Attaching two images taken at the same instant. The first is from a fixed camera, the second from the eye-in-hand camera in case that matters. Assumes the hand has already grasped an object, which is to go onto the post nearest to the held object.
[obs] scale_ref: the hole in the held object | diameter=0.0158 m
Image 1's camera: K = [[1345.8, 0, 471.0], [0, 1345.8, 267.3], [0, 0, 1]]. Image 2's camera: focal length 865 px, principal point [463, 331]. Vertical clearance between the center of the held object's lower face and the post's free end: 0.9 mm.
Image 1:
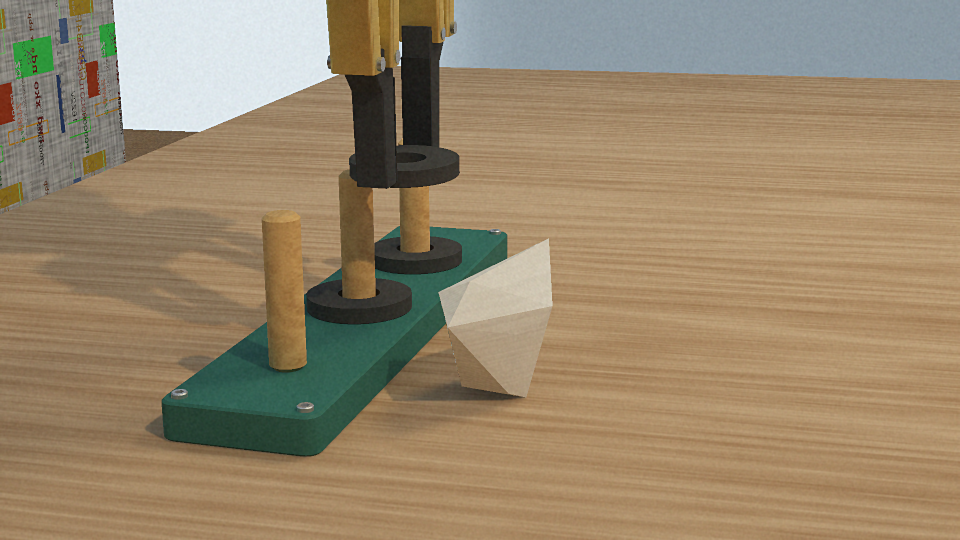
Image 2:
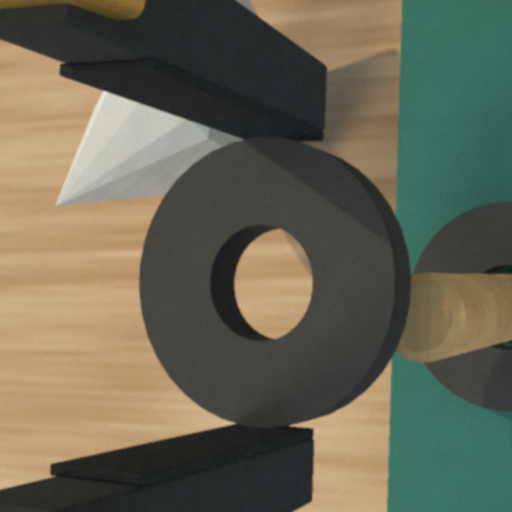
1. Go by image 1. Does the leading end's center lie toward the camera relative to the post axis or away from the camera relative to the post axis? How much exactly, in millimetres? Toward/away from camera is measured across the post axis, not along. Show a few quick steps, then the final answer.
Image 1: leading end at [404, 174], post at [355, 171]
Image 2: leading end at [282, 284], post at [419, 318]
Let g be the gap along the axis, d the offset away from image 1's camera, and s the offset to the right in image 1
s ≈ 17.8 mm
In image 1 it looks -1.4 mm out along the axis: 0.98 g + 0.21 d = -1.4
In image 2 it looks -7.2 mm across the axis (down is positive): 0.98 d + 0.18 s = -7.2
Solving: g = 0.8 mm, d = -10.6 mm
Final answer: 10.6 mm toward
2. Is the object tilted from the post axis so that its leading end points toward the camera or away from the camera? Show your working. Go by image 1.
If it were straight, the object would be seen about 78° from end-on
It's seen about 76° from end-on
Its rear end leans 78 - 76 = 2° toward the camera, so its leading end points away from the camera
Final answer: away
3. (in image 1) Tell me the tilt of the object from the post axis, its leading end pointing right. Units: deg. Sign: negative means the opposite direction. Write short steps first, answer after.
Leading end at [404, 174]
10 mm back along its center line: [404, 146]
If it were straight, that would be at [404, 146]
The difference has a component of 0.1 px left
At about 2.82 px/mm, that's 0.1 / 2.82 = 0.0 mm
Its rear end leans asin(0.0 / 10) = 0° that way
Final answer: 0
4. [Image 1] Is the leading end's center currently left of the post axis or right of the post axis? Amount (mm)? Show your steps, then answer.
Leading end at [404, 174], post at [355, 171]
Gap along the axis ≈ 0.9 mm
Pushed straight on, it lands at [404, 176]
Its miss has a component of 49.4 px right
Scale that way ≈ 2.78 px/mm
Offset = 49.4 / 2.78 = 17.8 mm
Final answer: 17.8 mm right
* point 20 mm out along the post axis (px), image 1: [353, 116]
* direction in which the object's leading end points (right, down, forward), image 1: [0.01, 0.95, 0.31]
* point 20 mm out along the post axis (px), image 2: [357, 326]
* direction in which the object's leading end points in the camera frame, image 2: [0.31, -0.02, 0.95]
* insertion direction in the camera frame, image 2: [0.30, -0.06, 0.95]
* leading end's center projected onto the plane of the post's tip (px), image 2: [286, 284]
